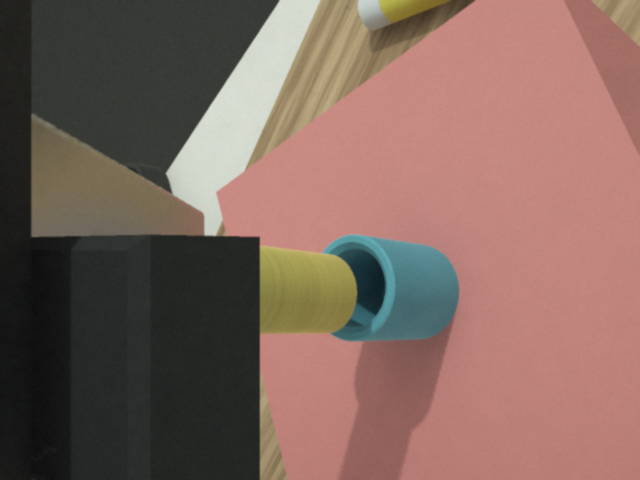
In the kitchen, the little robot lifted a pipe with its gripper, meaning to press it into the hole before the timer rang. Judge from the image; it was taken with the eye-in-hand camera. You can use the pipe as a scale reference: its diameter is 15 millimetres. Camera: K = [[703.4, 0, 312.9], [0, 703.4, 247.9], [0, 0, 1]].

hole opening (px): (349, 287)
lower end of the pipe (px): (325, 293)
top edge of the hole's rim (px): (351, 248)
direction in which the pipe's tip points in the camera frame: [0.66, 0.09, 0.75]
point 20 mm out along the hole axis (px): (279, 283)
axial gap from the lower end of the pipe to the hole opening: 7.3 mm
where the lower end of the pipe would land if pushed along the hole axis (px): (349, 294)
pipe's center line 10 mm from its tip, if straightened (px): (289, 292)
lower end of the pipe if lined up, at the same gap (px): (325, 286)
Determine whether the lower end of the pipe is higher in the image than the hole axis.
no
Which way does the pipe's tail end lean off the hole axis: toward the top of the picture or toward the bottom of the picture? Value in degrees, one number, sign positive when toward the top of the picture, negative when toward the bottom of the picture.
0
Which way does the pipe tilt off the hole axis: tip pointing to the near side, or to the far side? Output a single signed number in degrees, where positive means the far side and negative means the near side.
0
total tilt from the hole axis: 0°
